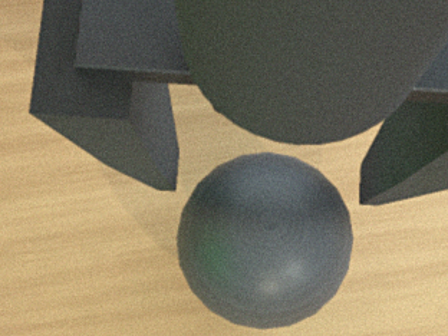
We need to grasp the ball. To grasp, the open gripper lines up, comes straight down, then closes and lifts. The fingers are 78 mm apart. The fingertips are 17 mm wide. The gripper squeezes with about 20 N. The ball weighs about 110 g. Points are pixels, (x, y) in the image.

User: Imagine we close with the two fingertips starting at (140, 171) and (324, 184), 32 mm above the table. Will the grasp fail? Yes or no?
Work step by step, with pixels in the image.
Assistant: Way in: a finger hits the ball at (334, 190).
Answer: Yes
